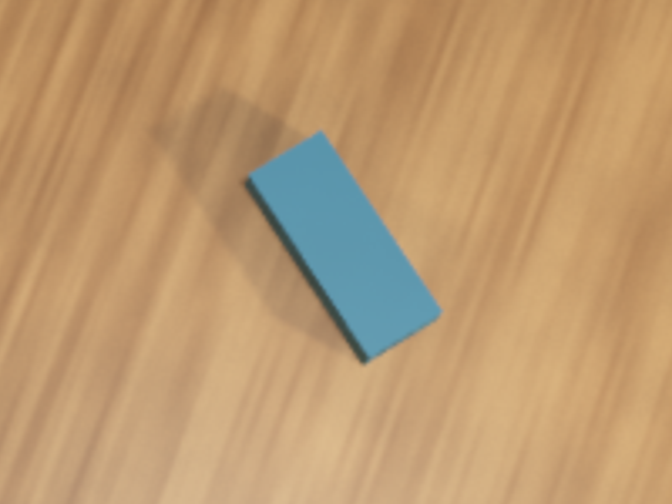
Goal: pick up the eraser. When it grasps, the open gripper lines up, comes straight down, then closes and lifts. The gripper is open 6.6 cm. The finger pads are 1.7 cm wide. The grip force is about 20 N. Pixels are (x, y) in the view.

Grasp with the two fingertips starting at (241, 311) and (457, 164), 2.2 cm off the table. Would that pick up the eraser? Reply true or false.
false
